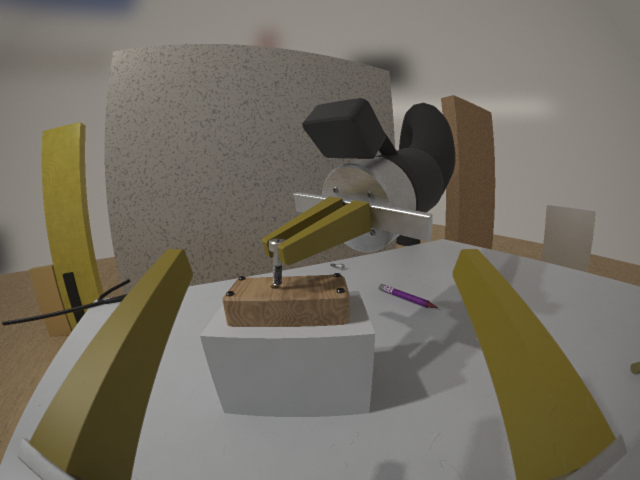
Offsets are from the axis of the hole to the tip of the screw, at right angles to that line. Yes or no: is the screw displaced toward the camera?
Yes
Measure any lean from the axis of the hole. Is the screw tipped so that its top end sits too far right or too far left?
right
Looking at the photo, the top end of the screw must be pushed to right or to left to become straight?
left
